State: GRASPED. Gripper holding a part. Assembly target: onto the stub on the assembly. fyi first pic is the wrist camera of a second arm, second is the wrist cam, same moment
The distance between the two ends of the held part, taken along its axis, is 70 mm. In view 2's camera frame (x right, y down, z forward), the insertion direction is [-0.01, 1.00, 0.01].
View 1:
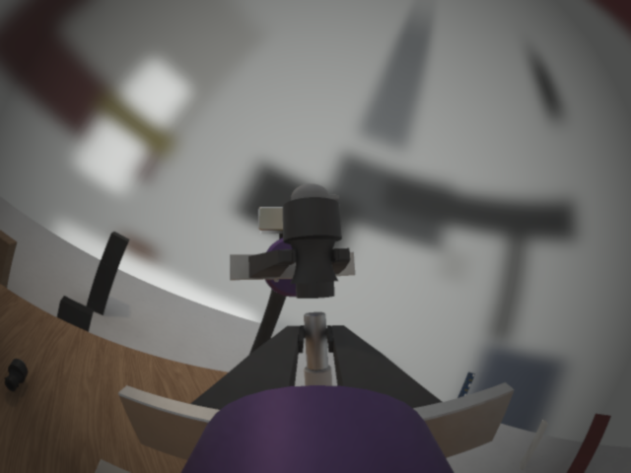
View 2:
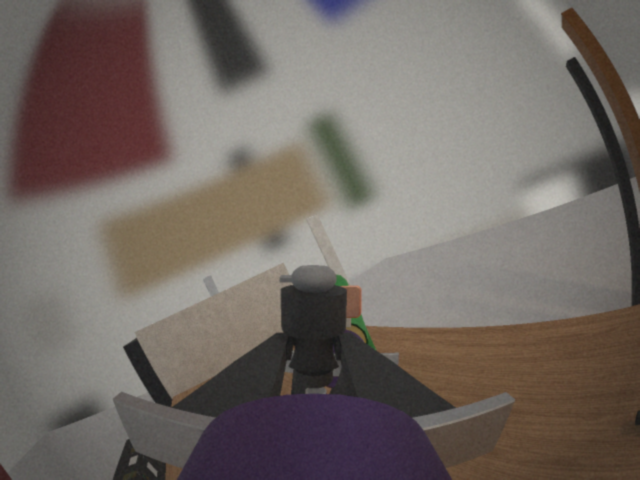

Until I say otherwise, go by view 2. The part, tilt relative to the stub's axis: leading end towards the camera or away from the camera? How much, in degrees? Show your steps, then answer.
If it were straight, the part would be seen about 58° from end-on
It's seen about 58° from end-on
Its tail end leans 58 - 58 = 0°
Final answer: 0°
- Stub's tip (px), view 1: (314, 313)
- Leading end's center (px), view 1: (315, 297)
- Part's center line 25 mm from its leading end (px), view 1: (313, 256)
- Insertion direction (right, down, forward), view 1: [0.05, 0.98, -0.18]
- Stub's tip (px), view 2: (316, 390)
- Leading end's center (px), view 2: (313, 378)
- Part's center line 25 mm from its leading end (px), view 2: (313, 342)
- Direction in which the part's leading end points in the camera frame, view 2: [-0.01, 1.00, 0.01]
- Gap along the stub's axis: 9.7 mm
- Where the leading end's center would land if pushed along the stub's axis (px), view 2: (313, 390)
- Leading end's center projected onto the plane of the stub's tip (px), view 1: (316, 312)
